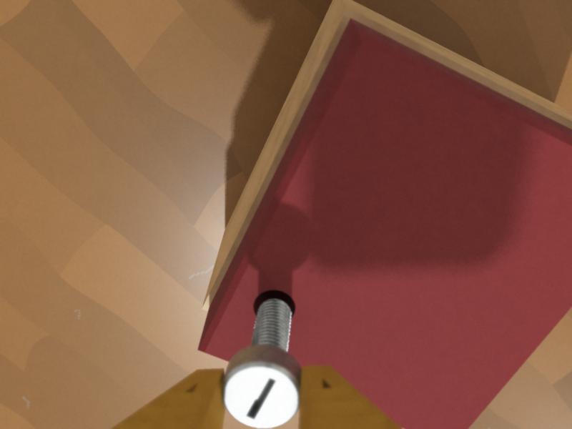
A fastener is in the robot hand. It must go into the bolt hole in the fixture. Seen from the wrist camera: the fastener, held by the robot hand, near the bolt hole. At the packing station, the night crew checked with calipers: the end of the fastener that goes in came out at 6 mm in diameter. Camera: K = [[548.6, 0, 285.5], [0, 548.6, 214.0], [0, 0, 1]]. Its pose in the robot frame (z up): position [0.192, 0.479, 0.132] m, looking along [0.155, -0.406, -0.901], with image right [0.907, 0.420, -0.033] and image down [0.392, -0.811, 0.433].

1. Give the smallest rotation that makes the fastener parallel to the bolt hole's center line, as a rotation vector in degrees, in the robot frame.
[3, 4, 0]
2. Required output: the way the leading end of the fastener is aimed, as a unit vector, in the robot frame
[0.06, -0.06, -1.00]
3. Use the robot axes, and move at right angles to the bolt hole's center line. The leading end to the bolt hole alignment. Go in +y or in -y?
+y
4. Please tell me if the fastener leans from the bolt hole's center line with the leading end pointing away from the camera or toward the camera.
away
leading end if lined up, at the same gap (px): [274, 308]
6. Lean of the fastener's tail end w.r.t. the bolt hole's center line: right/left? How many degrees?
left, 2°
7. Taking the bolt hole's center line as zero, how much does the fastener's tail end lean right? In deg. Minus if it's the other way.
-2
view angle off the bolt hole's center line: 35°
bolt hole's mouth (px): [274, 307]
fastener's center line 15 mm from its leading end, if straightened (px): [269, 370]
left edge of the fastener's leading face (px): [258, 310]
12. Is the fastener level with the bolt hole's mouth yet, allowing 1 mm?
yes
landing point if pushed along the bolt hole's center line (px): [274, 311]
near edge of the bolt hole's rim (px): [275, 290]
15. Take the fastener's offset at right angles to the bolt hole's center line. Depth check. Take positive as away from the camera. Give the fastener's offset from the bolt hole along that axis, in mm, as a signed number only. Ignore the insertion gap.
+1
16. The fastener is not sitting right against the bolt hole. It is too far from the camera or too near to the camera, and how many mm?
Too far from the camera, by 1 mm.
